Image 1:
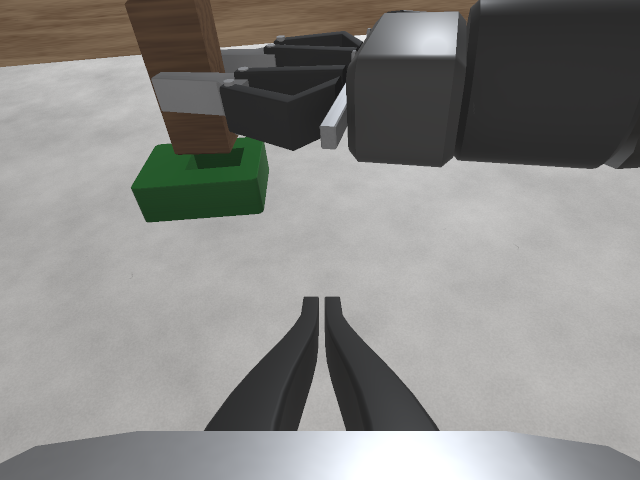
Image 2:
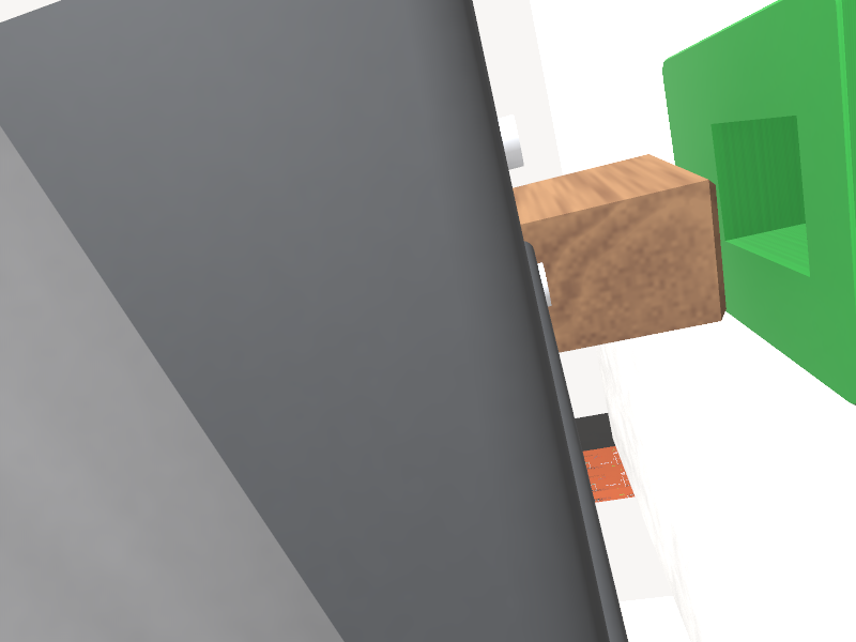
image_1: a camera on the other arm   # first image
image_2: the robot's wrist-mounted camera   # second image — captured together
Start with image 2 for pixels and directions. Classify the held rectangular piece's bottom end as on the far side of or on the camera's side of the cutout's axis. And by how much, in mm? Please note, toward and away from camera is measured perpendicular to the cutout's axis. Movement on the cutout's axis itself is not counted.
1.6 mm to the far side
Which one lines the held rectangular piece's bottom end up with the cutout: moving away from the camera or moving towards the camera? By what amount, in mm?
1.6 mm towards
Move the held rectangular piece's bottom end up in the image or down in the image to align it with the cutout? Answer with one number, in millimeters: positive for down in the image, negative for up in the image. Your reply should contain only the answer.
-3.4
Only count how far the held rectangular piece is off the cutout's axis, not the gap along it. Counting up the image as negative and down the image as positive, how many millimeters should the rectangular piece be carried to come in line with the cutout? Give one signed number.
-3.4 mm
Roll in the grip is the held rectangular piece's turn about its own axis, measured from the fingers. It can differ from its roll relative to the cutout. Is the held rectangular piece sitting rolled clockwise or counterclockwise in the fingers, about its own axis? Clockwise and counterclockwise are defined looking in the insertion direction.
counterclockwise
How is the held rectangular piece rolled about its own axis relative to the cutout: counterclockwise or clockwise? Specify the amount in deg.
6° clockwise
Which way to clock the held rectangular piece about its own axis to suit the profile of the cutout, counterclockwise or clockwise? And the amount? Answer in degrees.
6° counterclockwise
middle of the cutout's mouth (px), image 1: [215, 158]
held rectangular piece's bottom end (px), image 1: [208, 145]
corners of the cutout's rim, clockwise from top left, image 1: [192, 151], [244, 147], [240, 165], [184, 170]
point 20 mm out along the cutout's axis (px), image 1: [206, 126]
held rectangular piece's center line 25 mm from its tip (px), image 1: [196, 103]
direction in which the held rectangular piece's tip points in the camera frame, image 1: [0.07, 0.76, 0.65]
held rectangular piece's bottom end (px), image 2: [688, 226]
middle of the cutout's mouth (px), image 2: [753, 190]
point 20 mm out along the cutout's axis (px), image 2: [626, 220]
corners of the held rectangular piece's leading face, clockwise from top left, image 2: [657, 159], [715, 184], [726, 309], [669, 255]
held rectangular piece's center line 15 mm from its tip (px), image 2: [597, 247]
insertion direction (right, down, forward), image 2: [0.96, -0.21, -0.19]
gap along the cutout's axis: 10.2 mm
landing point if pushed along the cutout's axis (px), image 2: [753, 211]
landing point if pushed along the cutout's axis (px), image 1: [212, 161]
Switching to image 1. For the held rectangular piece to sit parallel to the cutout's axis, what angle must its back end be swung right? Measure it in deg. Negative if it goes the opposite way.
0
